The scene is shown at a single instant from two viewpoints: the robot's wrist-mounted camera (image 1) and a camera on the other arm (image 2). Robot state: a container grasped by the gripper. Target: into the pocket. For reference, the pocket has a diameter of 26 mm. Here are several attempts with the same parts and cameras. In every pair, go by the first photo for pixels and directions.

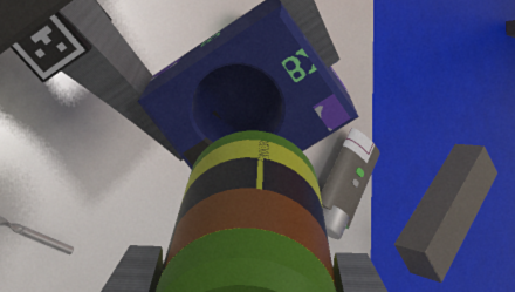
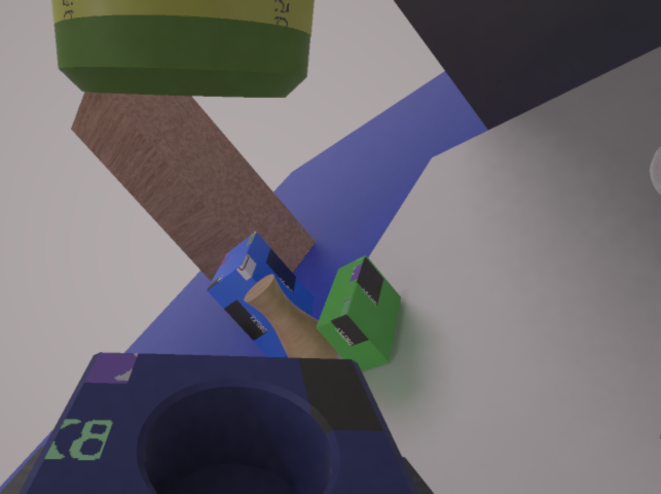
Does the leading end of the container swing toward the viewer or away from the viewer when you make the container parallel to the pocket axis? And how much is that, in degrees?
0 degrees

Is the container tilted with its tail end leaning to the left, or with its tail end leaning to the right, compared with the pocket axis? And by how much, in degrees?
1 degree left

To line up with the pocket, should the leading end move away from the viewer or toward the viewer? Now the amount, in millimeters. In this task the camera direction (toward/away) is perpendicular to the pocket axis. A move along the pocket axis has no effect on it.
5 mm away

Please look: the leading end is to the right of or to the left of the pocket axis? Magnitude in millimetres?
5 mm right

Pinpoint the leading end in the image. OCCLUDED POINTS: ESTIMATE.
(253, 185)

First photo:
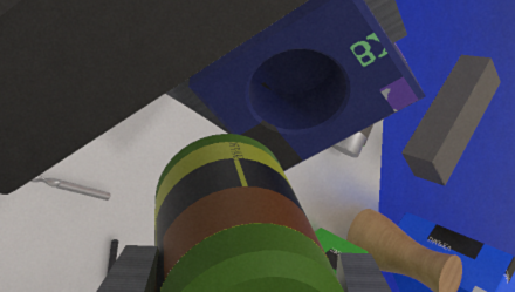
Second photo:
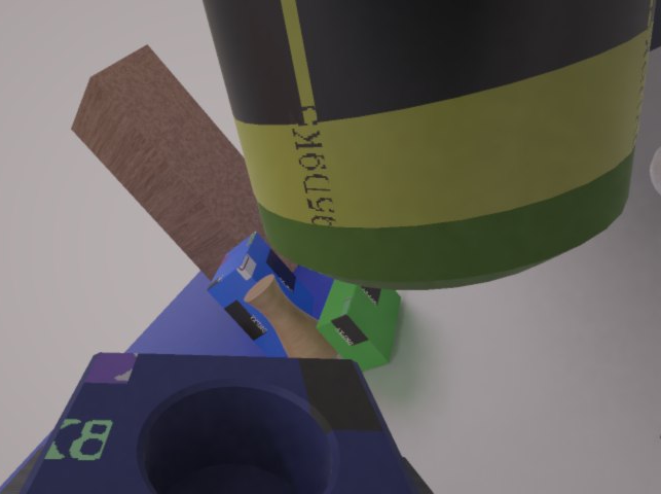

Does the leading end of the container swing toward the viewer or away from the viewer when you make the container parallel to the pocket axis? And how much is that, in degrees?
15 degrees toward

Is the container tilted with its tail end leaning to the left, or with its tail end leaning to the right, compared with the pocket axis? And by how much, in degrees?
11 degrees right

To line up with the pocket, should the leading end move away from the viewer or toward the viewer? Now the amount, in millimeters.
5 mm away

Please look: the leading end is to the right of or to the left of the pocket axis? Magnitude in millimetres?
19 mm left

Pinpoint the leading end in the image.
(220, 189)

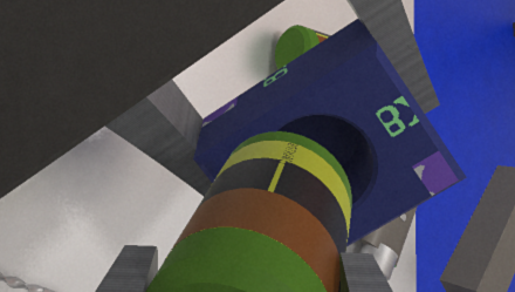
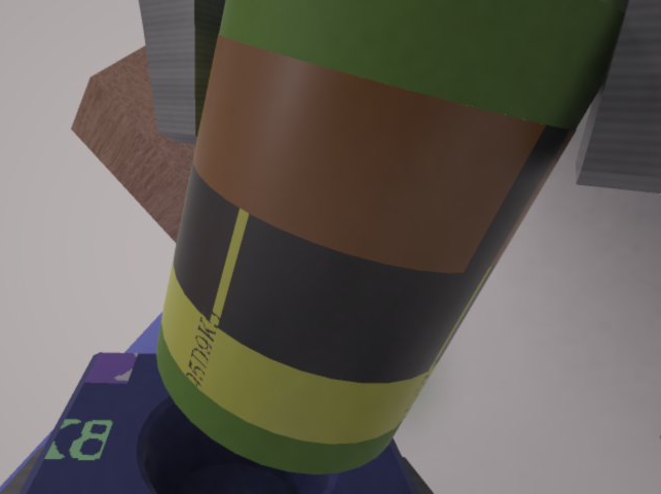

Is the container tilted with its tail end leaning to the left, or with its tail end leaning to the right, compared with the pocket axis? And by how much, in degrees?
14 degrees left

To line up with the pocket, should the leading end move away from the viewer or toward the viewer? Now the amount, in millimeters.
8 mm away

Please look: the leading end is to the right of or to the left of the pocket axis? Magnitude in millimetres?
7 mm left

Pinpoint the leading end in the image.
(287, 186)

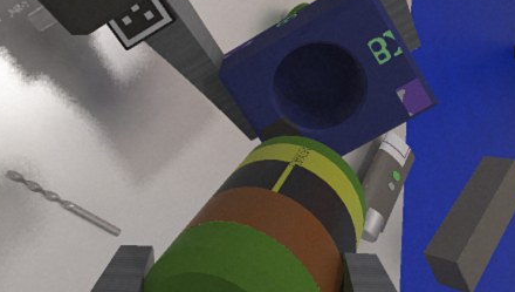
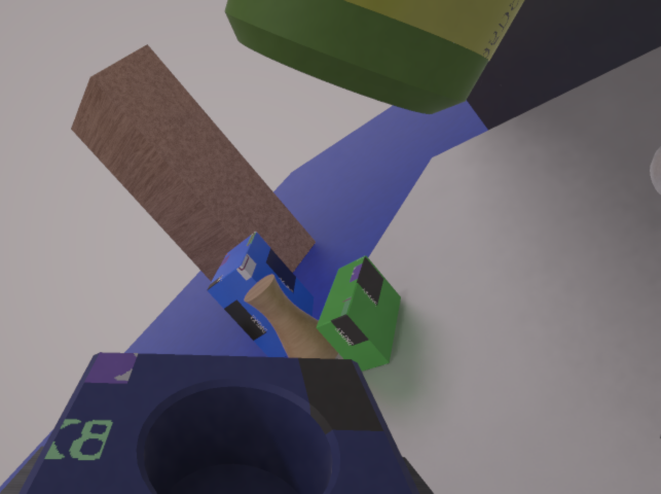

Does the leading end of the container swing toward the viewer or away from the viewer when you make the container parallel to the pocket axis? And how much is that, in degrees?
4 degrees toward

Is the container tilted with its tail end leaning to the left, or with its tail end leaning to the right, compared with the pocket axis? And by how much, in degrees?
19 degrees left

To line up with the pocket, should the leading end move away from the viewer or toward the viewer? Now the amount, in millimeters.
2 mm toward

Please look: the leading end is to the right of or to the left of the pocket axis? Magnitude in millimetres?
8 mm left

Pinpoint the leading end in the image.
(302, 193)

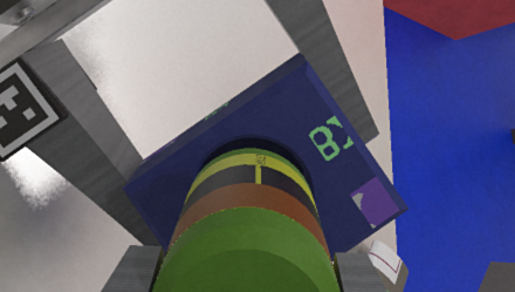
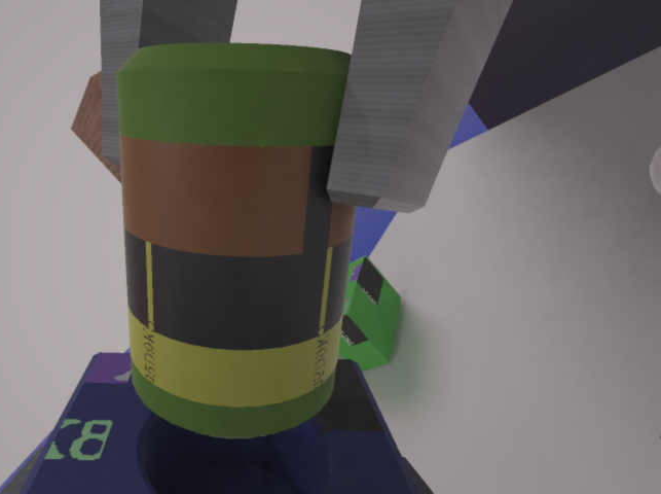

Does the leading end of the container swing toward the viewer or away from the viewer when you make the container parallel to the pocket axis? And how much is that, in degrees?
0 degrees

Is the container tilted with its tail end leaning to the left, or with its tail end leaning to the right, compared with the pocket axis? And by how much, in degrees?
0 degrees

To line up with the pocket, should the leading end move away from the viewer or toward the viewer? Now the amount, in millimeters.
2 mm away

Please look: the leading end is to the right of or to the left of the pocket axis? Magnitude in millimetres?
0 mm

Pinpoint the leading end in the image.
(250, 208)
